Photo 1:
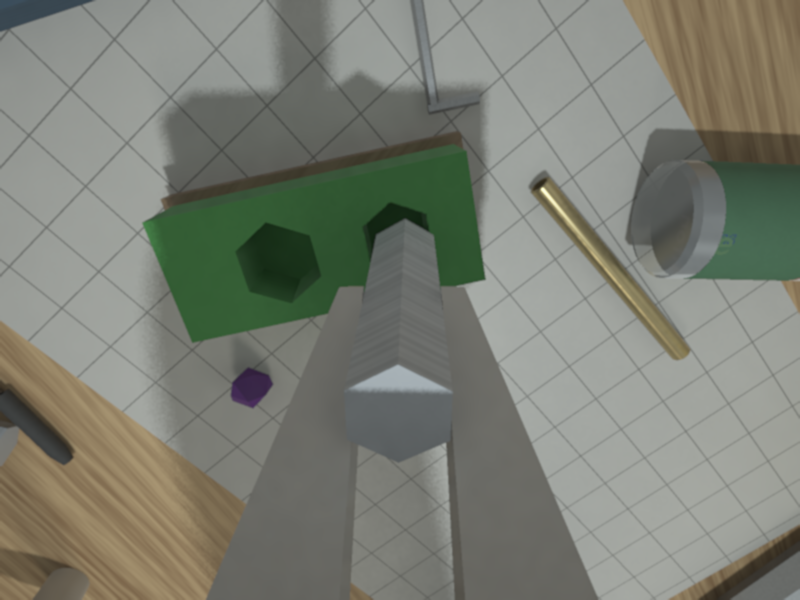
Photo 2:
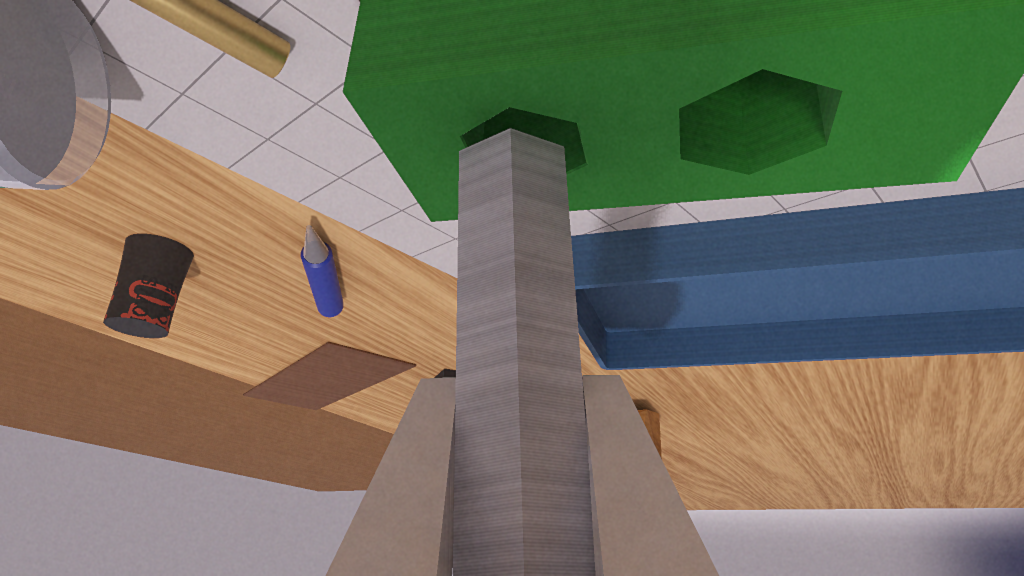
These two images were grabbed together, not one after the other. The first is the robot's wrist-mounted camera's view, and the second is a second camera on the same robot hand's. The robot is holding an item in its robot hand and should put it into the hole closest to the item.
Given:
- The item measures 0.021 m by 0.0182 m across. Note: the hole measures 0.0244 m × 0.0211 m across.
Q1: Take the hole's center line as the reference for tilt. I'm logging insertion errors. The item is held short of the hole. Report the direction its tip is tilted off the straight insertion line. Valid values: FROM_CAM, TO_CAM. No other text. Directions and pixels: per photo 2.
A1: FROM_CAM
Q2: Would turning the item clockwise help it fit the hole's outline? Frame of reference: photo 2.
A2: No.
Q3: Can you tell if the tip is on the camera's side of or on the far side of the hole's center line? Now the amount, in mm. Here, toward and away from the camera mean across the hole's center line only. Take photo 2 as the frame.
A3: Camera's side, 2 mm
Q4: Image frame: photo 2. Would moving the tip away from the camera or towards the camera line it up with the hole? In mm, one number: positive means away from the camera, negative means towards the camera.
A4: 2
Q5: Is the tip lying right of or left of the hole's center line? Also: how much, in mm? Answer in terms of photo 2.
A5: Left, 2 mm
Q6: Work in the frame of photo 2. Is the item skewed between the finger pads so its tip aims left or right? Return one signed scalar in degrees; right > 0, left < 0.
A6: -1.1
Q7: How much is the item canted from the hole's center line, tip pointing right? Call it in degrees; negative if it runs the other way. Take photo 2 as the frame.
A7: -4.3
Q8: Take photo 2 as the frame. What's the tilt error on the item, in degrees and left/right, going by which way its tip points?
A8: 4.3° left
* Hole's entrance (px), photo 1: (397,238)
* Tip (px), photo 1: (404,250)
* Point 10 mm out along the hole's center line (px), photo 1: (399,246)
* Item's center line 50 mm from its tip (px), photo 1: (402,323)
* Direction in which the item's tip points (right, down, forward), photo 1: [0.02, -0.43, 0.90]
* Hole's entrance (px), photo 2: (525,150)
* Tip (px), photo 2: (512,167)
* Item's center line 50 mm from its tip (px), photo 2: (521,442)
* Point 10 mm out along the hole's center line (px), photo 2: (523,196)
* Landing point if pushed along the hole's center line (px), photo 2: (514,142)
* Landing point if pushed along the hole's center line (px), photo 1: (403,245)
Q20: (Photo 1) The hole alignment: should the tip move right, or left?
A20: Left
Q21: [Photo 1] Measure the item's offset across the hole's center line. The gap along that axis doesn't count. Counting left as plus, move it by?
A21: 1 mm
